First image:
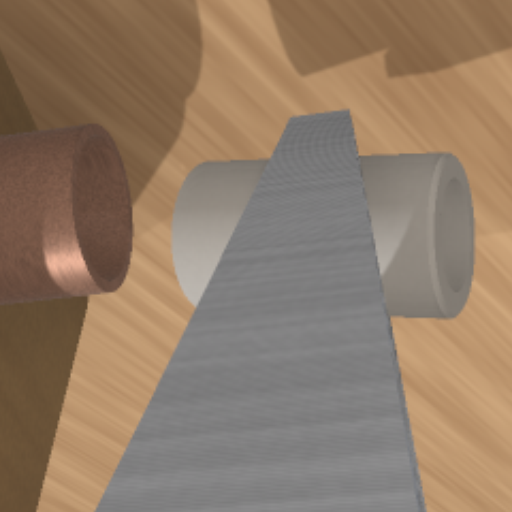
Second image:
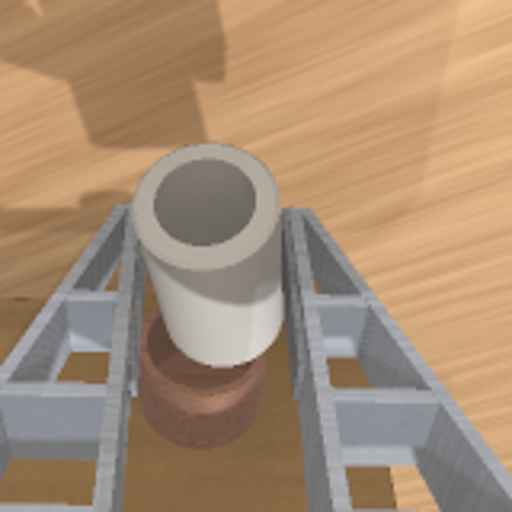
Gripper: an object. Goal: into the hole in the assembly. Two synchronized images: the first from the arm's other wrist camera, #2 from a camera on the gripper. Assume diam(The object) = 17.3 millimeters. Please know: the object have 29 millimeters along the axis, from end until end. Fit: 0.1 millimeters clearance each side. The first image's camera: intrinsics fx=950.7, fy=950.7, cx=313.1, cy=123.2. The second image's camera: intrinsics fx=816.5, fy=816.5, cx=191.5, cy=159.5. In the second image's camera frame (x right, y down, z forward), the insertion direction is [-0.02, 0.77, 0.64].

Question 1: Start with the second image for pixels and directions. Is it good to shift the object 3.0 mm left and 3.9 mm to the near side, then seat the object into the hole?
Not yet. That move goes the wrong way. Swing the object's rear end 6 degrees right and 16 degrees to the far side, pivoting on its tip. Shift the object 3.0 mm left and 3.9 mm to the far side. Then push it straight in.

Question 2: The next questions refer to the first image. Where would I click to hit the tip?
[210, 235]

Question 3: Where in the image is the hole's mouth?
[104, 207]

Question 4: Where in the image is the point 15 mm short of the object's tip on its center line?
[329, 235]

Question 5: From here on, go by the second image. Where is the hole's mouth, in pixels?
[202, 341]

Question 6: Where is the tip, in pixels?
[223, 308]

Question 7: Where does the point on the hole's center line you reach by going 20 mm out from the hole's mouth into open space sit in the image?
[206, 253]

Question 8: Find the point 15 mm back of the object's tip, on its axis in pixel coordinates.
[215, 259]

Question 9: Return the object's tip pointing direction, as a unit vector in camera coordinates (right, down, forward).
[0.11, 0.57, 0.81]

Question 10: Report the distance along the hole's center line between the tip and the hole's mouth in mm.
12.9 mm

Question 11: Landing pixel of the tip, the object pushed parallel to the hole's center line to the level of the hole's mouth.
[219, 363]

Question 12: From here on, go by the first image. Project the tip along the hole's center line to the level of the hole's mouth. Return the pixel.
[105, 247]

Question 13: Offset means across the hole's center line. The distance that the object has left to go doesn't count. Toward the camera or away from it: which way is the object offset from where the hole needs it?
Toward

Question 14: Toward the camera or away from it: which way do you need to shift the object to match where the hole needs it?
Away

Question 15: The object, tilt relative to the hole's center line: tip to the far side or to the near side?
Far side

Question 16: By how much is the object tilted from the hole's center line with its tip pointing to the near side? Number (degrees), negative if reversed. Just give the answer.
-16

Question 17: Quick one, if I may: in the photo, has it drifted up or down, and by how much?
Down, 4.8 mm
